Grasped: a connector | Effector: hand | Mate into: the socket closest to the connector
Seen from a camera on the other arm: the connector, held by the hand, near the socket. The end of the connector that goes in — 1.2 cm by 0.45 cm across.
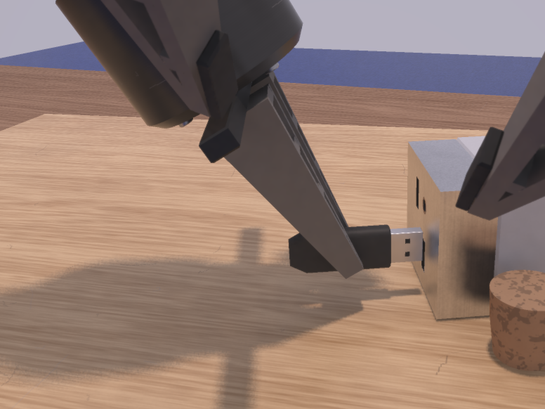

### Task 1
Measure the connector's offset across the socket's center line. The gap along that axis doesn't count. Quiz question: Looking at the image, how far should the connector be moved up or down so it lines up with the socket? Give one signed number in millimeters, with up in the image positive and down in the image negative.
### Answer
-4.0 mm
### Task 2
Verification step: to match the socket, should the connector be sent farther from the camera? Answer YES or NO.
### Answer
YES
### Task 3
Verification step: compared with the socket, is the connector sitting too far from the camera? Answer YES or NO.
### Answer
NO
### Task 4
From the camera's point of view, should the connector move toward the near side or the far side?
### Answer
Toward the far side.
